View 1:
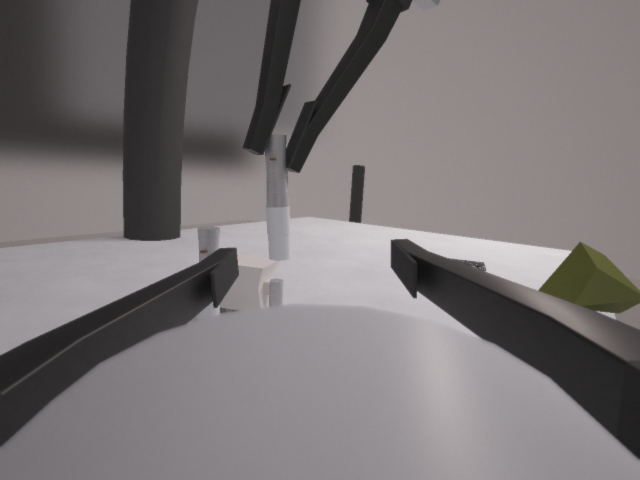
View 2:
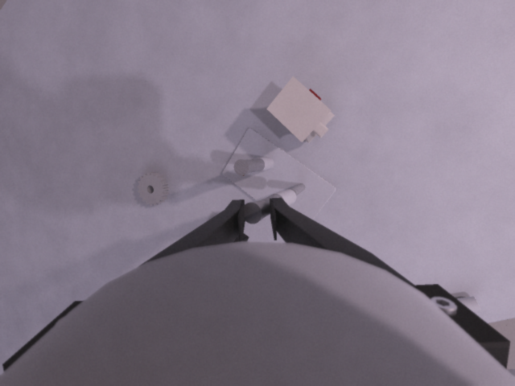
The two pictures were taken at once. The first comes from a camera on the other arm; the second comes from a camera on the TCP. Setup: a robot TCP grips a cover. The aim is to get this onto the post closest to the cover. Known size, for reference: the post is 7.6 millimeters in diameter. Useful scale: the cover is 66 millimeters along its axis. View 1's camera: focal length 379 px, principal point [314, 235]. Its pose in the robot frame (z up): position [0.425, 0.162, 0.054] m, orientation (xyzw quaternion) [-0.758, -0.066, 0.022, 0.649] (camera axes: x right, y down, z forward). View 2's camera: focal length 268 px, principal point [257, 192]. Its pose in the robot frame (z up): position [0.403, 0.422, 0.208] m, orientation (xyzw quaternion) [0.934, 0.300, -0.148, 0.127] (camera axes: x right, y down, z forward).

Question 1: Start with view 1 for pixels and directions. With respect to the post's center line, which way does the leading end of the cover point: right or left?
Right
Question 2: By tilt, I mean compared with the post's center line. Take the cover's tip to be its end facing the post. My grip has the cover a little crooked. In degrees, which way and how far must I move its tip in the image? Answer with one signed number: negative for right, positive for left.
4°
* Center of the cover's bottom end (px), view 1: [279, 258]
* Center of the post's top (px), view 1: [276, 280]
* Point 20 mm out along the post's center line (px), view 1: [277, 245]
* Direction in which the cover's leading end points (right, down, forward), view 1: [0.02, 0.98, 0.17]
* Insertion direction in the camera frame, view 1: [-0.05, 0.99, 0.16]
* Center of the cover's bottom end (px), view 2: [289, 196]
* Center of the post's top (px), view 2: [291, 193]
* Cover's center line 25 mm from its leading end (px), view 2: [277, 201]
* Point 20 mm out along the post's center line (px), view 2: [285, 197]
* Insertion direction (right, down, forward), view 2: [0.35, -0.15, 0.92]
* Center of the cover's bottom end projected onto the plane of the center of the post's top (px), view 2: [292, 194]
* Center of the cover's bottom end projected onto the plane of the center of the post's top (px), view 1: [278, 280]
